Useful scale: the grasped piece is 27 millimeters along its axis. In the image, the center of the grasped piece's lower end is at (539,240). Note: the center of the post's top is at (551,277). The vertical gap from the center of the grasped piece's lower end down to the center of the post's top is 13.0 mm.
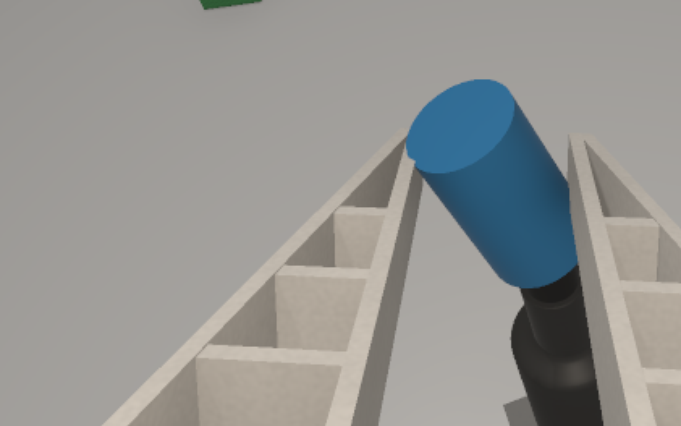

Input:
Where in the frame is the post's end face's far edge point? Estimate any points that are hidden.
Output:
(543,249)
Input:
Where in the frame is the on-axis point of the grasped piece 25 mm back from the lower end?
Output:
(467,135)
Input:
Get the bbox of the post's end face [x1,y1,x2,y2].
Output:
[518, 248, 585, 308]
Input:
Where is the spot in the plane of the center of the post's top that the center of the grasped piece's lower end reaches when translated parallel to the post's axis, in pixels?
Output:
(552,286)
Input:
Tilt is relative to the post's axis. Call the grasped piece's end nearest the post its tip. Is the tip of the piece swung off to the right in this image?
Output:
Yes.
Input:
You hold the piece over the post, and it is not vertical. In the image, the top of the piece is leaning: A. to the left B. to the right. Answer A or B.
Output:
A
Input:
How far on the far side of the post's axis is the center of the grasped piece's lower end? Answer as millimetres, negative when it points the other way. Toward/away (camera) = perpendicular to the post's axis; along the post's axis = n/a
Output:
-1.5
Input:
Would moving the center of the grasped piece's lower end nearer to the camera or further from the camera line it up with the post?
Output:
Further
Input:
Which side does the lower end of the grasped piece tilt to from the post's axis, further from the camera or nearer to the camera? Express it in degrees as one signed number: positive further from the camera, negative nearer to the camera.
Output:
-6.2
